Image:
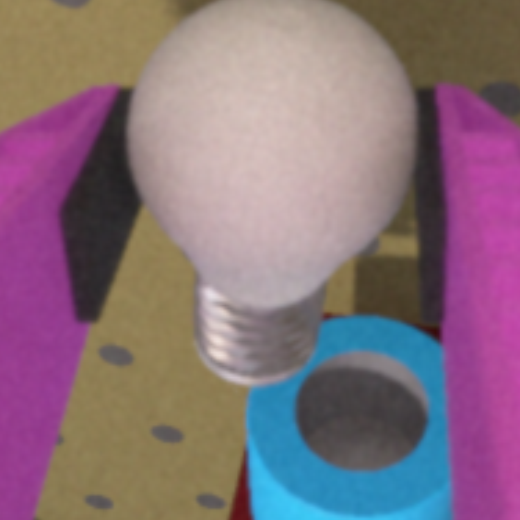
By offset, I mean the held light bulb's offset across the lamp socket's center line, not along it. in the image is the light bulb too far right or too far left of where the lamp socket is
too far left
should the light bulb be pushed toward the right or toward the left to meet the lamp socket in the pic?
toward the right
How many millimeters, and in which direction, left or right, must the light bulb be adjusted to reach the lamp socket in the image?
14.3 mm, right
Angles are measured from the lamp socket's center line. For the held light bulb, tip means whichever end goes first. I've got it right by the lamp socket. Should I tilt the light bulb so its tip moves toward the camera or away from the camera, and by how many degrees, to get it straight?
Tip away from the camera, 2°
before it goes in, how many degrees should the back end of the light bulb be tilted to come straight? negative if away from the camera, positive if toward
+2°
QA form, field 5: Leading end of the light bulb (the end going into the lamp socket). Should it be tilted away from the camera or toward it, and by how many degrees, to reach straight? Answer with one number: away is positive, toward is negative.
2°
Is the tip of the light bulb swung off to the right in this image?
No.
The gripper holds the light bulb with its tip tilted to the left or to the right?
The tip is tilted to the left.
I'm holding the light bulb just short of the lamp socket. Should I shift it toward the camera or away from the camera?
I should shift it toward the camera.
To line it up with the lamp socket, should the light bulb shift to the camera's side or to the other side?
the camera's side
